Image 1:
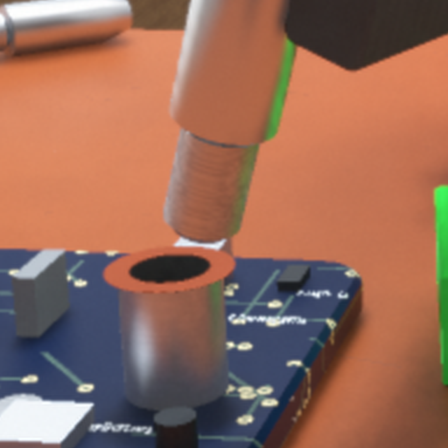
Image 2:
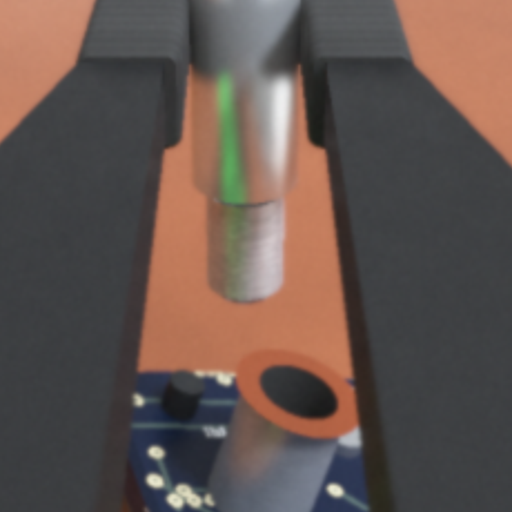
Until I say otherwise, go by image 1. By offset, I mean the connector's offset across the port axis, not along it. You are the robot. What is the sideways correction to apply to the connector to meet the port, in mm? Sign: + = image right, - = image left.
-3.6 mm

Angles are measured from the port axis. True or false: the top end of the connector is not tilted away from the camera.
True

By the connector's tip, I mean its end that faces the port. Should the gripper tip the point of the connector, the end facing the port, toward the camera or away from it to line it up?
Toward the camera

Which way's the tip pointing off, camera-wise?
Away from the camera.

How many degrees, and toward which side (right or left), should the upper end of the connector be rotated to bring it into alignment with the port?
13° to the left

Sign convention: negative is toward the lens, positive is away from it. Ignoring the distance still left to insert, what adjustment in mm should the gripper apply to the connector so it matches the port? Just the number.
9.4

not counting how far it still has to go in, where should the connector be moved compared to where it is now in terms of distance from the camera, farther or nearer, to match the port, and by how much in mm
farther, 9.4 mm
